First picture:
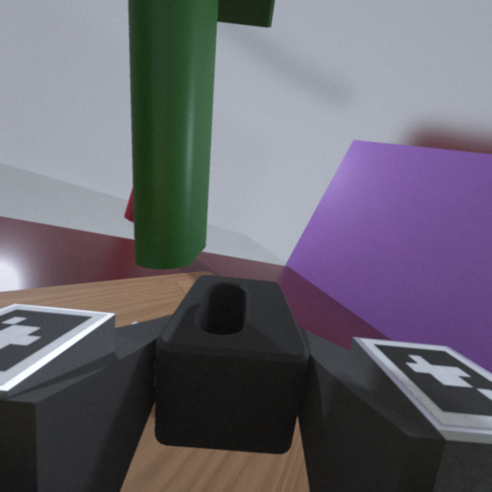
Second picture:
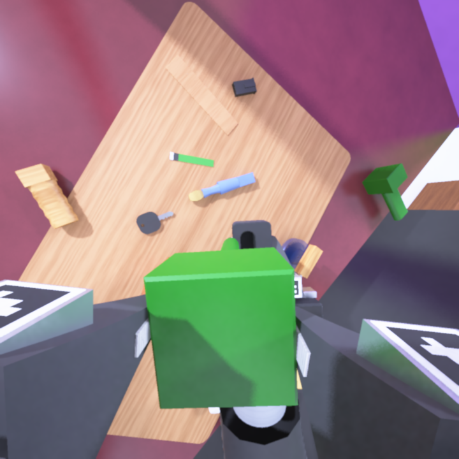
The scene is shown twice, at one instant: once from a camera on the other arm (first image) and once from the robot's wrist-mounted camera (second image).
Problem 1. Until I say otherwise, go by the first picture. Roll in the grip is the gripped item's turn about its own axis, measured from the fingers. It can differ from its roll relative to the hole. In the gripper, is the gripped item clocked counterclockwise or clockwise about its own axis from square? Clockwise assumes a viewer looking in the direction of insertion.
Counterclockwise
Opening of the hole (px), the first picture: x=225, y=302
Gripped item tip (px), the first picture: x=177, y=251
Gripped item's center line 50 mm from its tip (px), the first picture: x=181, y=30
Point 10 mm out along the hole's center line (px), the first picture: x=228, y=270
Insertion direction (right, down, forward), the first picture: [-0.11, 0.97, 0.20]
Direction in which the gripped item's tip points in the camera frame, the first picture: [-0.09, 0.97, 0.21]
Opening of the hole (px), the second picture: x=248, y=248
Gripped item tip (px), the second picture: x=231, y=256
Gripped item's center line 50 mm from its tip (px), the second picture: x=229, y=281
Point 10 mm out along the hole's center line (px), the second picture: x=249, y=251
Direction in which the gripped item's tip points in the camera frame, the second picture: [0.03, -0.12, 0.99]
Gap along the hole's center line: 14.4 mm
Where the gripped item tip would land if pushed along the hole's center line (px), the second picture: x=231, y=252
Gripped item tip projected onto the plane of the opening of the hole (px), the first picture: x=175, y=300
